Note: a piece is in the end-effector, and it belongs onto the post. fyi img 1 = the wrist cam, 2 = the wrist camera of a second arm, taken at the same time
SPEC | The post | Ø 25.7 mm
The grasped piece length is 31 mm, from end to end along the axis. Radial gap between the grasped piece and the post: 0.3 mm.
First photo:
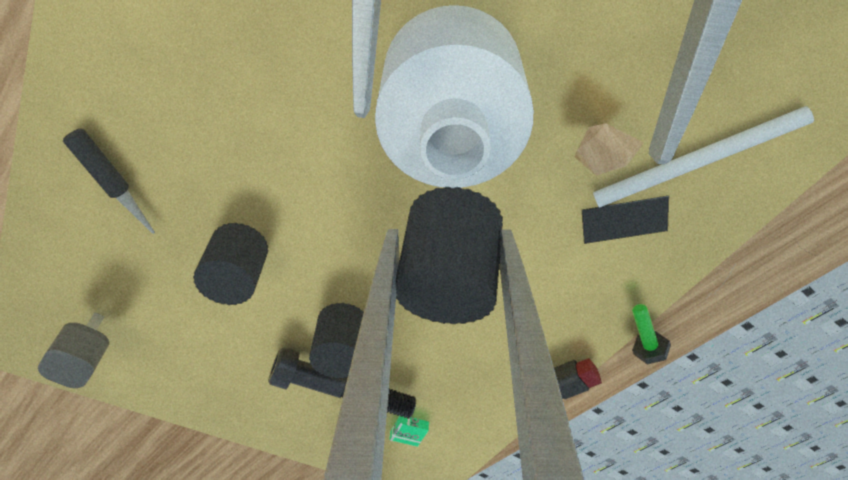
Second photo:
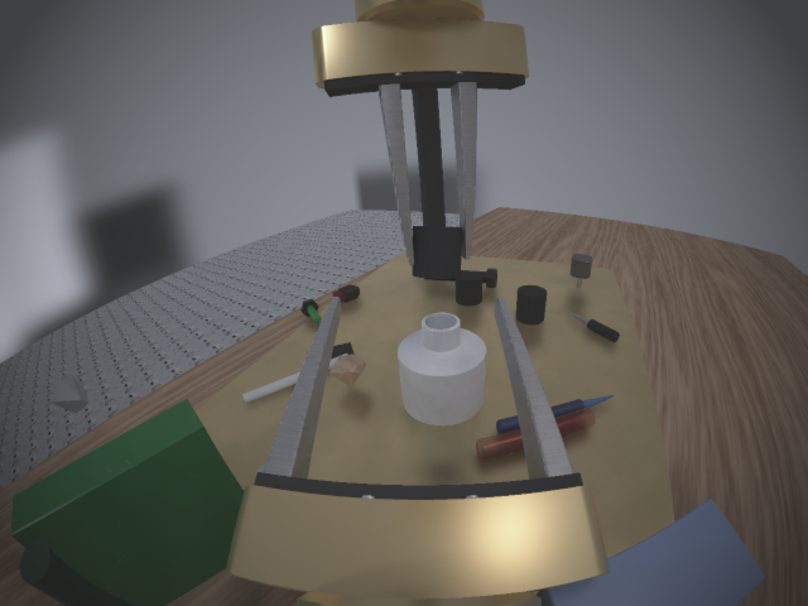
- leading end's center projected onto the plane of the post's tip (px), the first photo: (454, 173)
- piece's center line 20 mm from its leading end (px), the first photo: (448, 267)
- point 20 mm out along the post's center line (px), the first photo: (455, 180)
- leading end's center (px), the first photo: (455, 218)
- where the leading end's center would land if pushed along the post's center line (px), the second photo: (438, 314)
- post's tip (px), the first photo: (454, 150)
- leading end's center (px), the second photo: (436, 275)
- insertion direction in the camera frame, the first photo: [0.02, -0.63, 0.78]
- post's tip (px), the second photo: (440, 321)
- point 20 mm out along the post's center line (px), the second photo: (439, 293)
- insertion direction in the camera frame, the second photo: [0.08, 0.90, 0.43]
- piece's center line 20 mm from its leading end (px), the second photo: (437, 244)
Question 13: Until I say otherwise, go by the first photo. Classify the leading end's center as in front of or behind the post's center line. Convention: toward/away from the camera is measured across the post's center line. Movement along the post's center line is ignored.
behind
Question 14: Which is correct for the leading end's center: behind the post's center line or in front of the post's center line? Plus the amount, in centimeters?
1.0 cm behind
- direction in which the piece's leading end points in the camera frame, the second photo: [-0.02, 0.98, 0.20]
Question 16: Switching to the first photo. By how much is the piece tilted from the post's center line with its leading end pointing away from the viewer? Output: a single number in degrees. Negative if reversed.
-13
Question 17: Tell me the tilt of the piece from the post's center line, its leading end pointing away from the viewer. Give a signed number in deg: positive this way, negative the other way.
-13
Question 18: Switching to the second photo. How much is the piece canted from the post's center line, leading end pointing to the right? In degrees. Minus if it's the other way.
-5
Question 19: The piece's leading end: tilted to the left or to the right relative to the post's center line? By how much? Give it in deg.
5° left
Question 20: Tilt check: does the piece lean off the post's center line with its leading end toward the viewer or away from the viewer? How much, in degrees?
14° toward
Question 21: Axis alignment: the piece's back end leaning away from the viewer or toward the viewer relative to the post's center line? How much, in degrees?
14° away
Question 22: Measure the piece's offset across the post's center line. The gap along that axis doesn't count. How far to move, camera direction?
9 mm toward the camera.
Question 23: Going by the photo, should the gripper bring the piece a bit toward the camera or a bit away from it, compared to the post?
A bit toward the camera, 9 mm.
